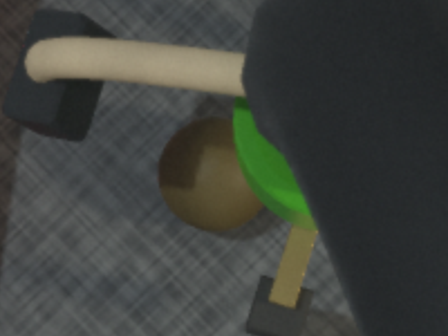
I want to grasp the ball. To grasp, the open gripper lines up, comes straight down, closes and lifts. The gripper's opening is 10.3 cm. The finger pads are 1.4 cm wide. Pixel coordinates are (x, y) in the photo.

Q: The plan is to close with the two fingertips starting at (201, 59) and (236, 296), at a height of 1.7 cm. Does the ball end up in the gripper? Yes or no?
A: Yes
